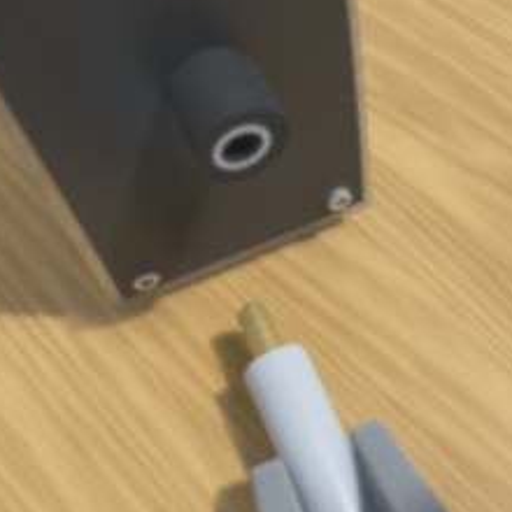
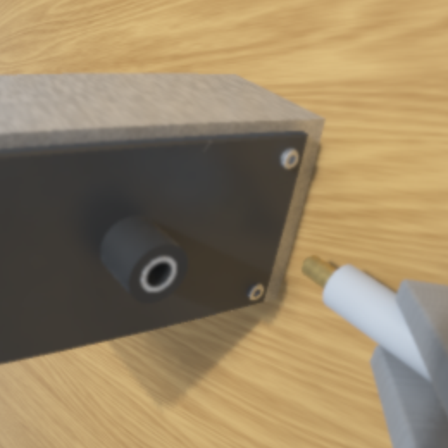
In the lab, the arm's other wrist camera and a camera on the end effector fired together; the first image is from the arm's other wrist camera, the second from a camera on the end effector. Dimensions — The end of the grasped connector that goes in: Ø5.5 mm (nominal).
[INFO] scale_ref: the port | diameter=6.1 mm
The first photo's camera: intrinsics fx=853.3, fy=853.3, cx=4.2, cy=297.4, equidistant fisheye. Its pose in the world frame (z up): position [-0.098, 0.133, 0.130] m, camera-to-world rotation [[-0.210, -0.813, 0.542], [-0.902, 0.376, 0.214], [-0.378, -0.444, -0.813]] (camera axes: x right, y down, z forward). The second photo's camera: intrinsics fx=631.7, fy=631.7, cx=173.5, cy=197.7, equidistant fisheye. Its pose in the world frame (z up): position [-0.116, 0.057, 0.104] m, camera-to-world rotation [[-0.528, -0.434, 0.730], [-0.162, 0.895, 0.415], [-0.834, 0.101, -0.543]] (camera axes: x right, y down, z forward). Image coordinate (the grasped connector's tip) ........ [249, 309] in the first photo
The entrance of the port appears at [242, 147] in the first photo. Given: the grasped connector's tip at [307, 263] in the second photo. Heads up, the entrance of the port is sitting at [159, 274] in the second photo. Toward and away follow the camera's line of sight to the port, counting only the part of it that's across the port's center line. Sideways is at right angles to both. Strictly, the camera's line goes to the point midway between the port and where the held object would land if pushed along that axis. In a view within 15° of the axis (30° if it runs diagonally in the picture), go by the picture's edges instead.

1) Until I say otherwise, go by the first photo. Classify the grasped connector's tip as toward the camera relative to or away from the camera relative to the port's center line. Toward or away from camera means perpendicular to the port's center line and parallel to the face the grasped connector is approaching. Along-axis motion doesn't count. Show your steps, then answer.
The first photo: tip at [249, 309], port at [242, 147]
The second photo: tip at [307, 263], port at [159, 274]
Let g be the gap along the axis, d the offset away from the first photo's camera, and s the offset to the right in the first photo
s ≈ -9.1 mm
In the first photo it looks 24.8 mm out along the axis: 0.8 g + 0.6 d + 0.03 s = 24.8
In the second photo it looks 26.7 mm across the axis (right is positive): 0.78 d + 0.63 s = 26.7
Solving: g = 0.2 mm, d = 41.6 mm
=> away

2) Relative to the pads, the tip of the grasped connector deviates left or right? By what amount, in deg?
left, 2 deg

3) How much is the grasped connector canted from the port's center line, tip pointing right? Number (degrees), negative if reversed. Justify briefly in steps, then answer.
Tip at [249, 309]
30 mm back along its center line: [320, 465]
If it were straight, that would be at [313, 468]
The difference has a component of 7.6 px right
At about 6.39 px/mm, that's 7.6 / 6.39 = 1.2 mm
Its rear end leans asin(1.2 / 30) = 2° that way, so its tip points left
=> -2
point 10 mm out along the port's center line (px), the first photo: [272, 206]
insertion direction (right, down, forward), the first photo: [-0.21, -0.81, 0.54]
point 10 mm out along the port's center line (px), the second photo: [186, 302]
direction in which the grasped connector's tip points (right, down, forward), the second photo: [-0.54, -0.40, 0.74]
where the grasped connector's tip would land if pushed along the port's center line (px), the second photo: [307, 263]
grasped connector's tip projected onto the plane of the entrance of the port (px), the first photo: [248, 308]

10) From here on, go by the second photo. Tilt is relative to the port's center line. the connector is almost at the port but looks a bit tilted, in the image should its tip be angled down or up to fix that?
its tip should be angled up.
